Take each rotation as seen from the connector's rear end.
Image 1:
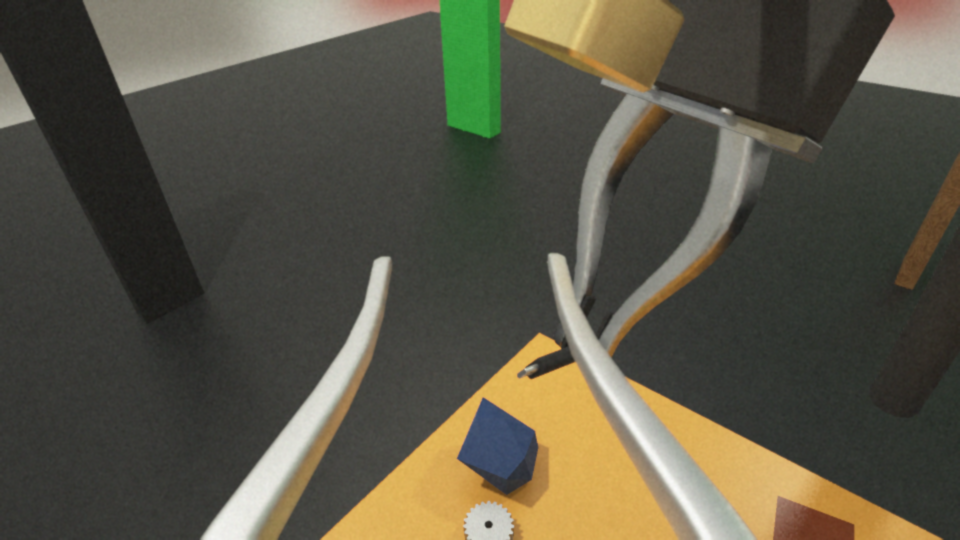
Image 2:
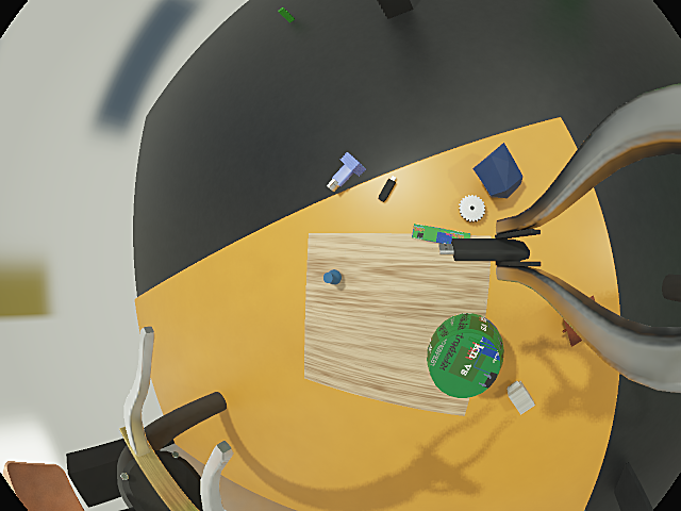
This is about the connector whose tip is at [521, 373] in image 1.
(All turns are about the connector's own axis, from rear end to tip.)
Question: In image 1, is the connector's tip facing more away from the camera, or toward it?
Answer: Toward

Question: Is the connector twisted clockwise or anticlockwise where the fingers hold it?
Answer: Anticlockwise
